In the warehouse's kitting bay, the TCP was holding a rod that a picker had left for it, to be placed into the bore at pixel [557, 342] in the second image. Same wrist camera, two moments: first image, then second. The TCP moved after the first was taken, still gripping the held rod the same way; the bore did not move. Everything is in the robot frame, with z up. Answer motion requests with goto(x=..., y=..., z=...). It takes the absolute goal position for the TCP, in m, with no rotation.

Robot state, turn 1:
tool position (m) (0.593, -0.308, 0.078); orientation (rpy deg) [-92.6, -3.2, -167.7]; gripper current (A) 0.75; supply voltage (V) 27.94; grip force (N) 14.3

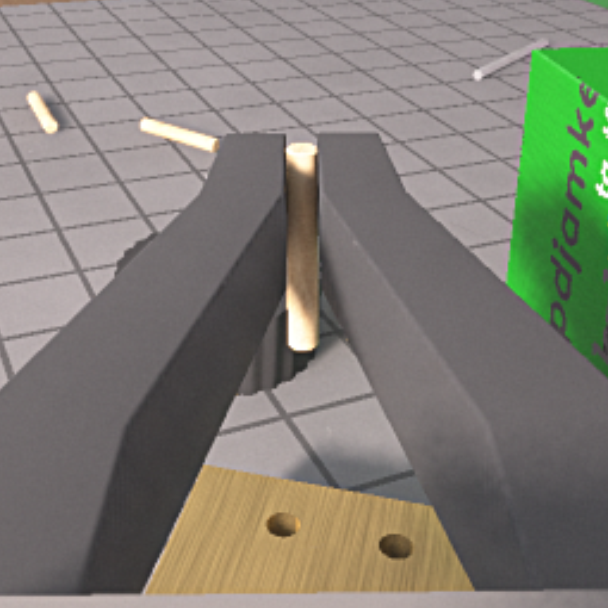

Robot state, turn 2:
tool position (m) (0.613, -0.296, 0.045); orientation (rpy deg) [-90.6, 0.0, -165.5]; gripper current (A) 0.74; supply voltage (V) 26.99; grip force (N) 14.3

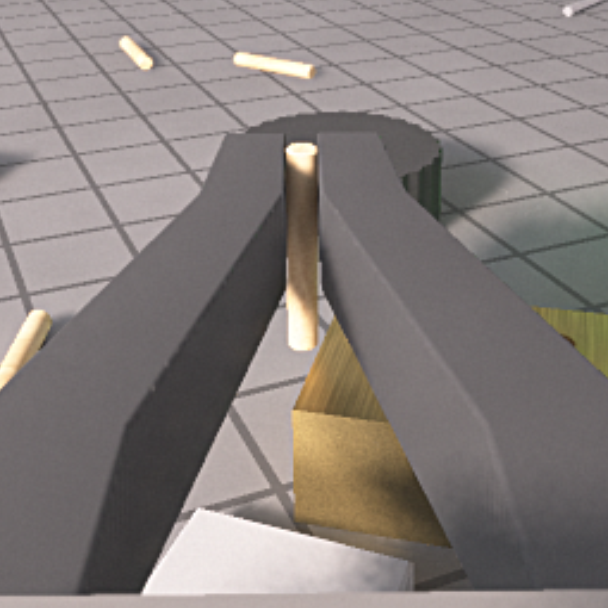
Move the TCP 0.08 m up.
goto(x=0.613, y=-0.296, z=0.125)
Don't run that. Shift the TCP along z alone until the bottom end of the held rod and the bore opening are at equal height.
goto(x=0.613, y=-0.296, z=0.045)
